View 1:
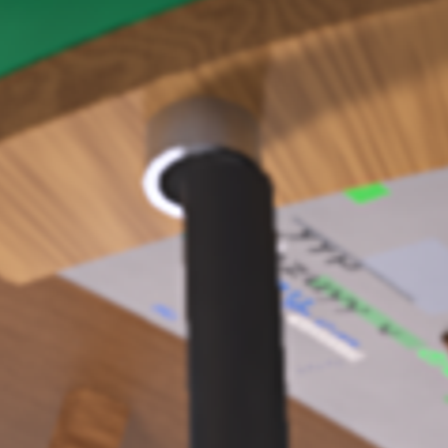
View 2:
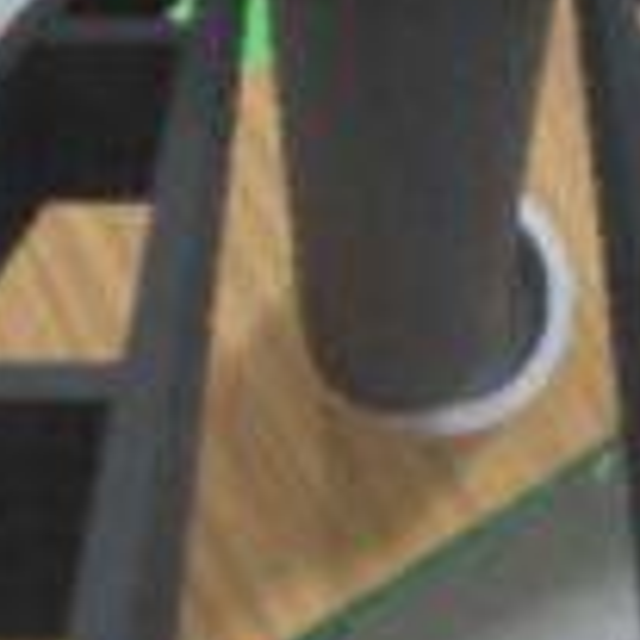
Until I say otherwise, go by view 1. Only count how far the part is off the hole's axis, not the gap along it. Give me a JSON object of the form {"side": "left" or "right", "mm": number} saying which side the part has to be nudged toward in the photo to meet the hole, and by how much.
{"side": "left", "mm": 4.1}
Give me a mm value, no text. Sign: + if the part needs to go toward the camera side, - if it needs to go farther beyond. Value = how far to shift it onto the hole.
-1.0
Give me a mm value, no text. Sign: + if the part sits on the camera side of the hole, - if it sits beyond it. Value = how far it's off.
1.0
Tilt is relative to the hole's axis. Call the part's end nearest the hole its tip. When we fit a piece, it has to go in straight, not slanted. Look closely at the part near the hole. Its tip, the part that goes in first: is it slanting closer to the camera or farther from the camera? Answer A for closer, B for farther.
A
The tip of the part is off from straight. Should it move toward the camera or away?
away
